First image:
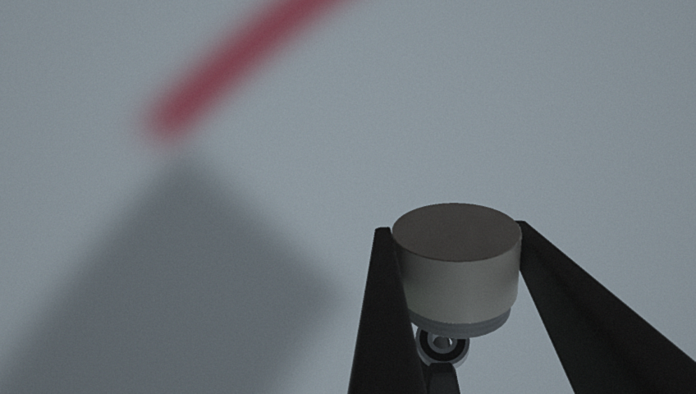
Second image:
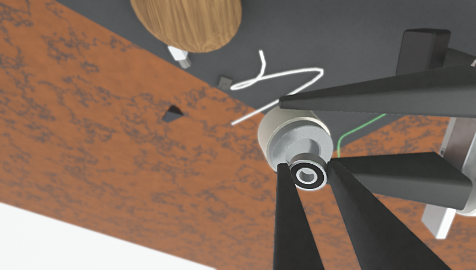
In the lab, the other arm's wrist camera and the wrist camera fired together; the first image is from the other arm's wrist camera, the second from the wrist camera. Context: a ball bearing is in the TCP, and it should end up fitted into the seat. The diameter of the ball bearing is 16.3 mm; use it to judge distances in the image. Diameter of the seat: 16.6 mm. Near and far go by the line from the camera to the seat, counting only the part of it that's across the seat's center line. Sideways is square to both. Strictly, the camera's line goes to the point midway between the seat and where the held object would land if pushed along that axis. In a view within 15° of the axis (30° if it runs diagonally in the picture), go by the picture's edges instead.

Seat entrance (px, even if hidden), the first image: (454, 303)
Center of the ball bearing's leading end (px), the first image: (442, 338)
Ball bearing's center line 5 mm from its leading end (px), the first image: (442, 344)
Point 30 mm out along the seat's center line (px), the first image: (454, 383)
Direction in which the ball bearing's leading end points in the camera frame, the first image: [-0.19, -0.62, -0.76]
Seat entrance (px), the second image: (303, 154)
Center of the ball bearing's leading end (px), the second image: (308, 168)
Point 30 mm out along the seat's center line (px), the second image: (330, 194)
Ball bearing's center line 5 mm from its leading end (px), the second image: (306, 176)
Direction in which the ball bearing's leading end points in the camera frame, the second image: [0.31, -0.54, 0.79]
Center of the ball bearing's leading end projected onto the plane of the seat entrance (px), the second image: (296, 149)
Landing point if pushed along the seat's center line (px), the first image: (441, 296)
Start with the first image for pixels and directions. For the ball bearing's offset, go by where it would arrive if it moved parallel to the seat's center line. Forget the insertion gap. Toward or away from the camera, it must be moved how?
Toward the camera
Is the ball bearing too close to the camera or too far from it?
Too far
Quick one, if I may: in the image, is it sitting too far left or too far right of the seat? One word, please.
left
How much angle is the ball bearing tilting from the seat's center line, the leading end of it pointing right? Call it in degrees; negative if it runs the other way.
-1
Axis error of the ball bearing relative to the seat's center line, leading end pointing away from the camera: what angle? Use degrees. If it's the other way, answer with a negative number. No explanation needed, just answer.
-28
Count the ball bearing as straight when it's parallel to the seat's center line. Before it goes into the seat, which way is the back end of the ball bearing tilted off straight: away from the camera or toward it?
The back end is tilted 28° away from the camera.
